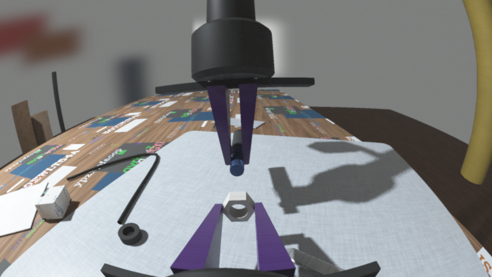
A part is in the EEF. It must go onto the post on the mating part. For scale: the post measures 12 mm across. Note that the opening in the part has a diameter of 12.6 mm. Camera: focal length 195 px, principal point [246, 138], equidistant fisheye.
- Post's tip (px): [236, 170]
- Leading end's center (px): [238, 202]
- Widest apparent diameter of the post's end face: 14 px
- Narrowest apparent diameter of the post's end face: 13 px
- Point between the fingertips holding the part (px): [238, 206]
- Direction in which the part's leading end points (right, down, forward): [0.00, -0.32, 0.95]
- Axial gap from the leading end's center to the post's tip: 25.6 mm
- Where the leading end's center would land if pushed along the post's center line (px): [239, 183]
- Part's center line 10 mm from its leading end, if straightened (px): [238, 211]

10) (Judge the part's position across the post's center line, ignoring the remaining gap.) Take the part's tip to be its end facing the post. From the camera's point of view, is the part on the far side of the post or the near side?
The far side

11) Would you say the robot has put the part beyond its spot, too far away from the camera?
Yes

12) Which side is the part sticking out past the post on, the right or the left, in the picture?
right

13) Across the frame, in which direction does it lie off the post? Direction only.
right
